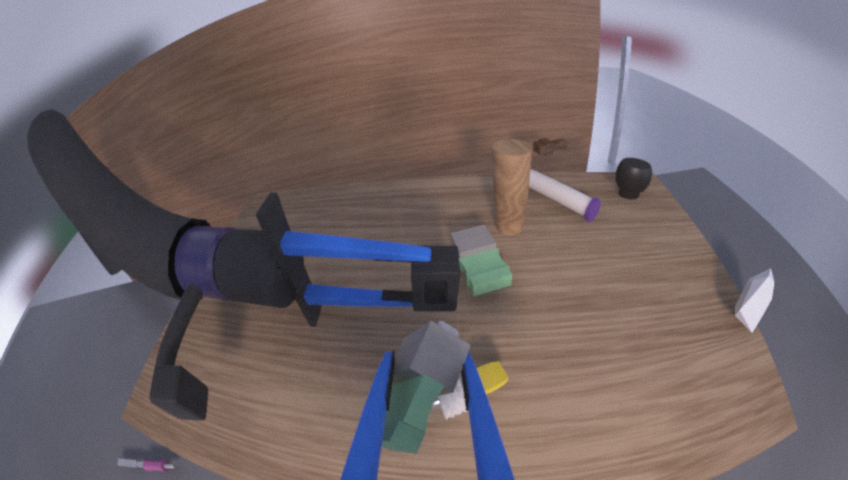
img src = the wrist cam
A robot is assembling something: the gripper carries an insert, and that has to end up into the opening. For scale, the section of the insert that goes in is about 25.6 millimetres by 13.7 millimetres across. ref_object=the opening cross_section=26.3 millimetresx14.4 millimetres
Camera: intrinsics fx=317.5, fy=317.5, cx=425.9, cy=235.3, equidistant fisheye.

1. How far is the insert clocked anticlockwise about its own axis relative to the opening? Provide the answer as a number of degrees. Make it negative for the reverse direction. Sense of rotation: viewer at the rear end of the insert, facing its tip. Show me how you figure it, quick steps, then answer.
Across its tip, its midline runs from [429, 326] to [448, 338]
Matched to the opening, that would run from [428, 329] to [450, 336]
So it's rolled about 30° clockwise
So: -30
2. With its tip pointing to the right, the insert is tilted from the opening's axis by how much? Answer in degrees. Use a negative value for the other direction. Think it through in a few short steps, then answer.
Tip at [439, 332]
50 mm back along its center line: [403, 414]
If it were straight, that would be at [441, 421]
The difference has a component of 37.9 px to the left
At about 2.11 px/mm, that's 37.9 / 2.11 = 18.0 mm
Its rear end leans asin(18.0 / 50) = 21° that way, so its tip points to the right
So: 21
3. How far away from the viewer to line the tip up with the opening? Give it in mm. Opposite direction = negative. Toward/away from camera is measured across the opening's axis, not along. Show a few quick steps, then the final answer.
Tip at [439, 332], opening at [435, 294]
Gap along the axis ≈ 33.8 mm
Pushed straight in, it lands at [437, 284]
Its miss has a component of 9.4 px toward the viewer
Scale that way ≈ 0.96 px/mm
Offset = 9.4 / 0.96 = 9.8 mm
So: 9.8
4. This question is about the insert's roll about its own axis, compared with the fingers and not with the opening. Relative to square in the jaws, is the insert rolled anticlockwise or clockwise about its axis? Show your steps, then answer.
Across its tip, its midline runs from [429, 326] to [448, 338]
Square in the fingers, that would run from [428, 329] to [450, 336]
So it's rolled about 30° clockwise
So: Clockwise
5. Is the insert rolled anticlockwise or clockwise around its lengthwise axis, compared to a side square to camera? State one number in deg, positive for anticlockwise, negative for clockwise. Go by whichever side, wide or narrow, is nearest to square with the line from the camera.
-20
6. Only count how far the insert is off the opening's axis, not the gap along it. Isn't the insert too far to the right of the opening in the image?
Yes
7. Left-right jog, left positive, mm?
1.8 mm
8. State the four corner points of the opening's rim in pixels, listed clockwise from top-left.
[423, 281], [447, 281], [445, 305], [424, 305]
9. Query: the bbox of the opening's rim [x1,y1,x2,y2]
[423, 281, 447, 305]
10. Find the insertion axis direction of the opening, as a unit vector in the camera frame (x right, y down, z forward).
[0.00, -0.69, 0.73]
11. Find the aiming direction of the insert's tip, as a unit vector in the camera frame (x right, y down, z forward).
[0.36, -0.63, 0.69]
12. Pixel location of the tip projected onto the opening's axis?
[436, 340]
